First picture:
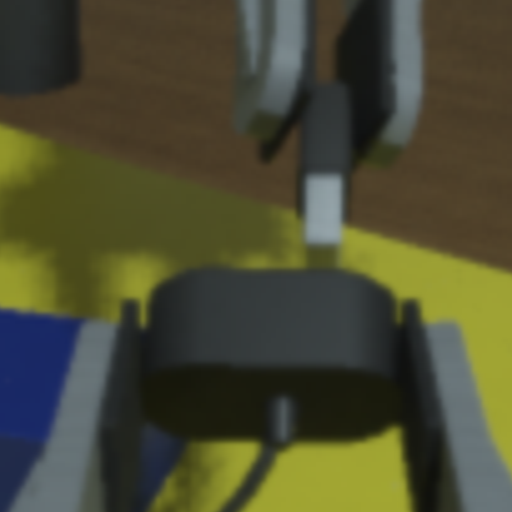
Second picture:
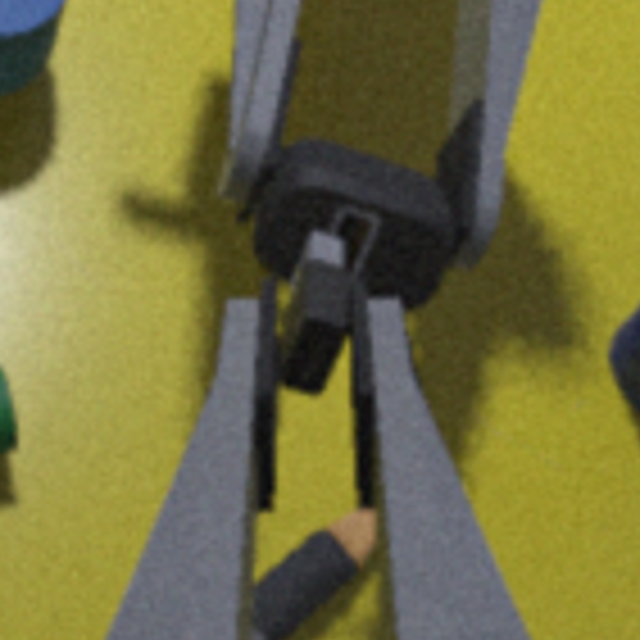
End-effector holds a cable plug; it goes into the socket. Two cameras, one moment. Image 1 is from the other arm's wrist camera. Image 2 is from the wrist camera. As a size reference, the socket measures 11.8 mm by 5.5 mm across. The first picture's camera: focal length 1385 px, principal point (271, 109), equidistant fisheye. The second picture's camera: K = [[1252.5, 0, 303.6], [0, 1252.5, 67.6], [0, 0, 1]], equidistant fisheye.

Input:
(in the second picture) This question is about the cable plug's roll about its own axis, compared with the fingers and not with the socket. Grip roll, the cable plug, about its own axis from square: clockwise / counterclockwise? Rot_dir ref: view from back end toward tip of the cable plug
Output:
clockwise
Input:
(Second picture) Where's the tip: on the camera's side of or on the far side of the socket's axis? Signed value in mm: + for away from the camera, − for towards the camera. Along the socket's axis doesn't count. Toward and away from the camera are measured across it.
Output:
-0.4
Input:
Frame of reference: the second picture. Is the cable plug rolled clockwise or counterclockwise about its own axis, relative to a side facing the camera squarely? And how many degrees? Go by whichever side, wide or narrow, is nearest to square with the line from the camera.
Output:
19° clockwise
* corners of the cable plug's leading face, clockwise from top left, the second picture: (312, 230), (342, 240), (318, 297), (289, 288)
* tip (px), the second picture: (315, 264)
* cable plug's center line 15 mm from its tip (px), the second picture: (314, 309)
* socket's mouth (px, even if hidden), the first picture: (284, 302)
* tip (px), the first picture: (321, 265)
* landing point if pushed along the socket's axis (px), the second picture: (315, 244)
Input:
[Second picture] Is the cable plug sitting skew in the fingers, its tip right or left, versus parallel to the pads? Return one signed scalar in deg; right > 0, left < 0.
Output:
1
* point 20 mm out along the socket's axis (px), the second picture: (350, 302)
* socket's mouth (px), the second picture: (346, 245)
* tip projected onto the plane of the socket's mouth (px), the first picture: (321, 309)
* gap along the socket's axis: 7.4 mm
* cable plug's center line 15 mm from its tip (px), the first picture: (323, 181)
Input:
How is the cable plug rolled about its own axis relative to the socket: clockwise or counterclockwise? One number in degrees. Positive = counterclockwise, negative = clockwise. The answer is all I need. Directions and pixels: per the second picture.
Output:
1
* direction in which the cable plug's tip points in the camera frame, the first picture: [-0.04, 0.76, -0.65]
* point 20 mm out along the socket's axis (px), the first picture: (288, 186)
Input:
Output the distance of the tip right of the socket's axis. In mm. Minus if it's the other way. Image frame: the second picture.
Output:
-5.3
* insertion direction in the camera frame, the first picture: [-0.03, 0.77, -0.64]
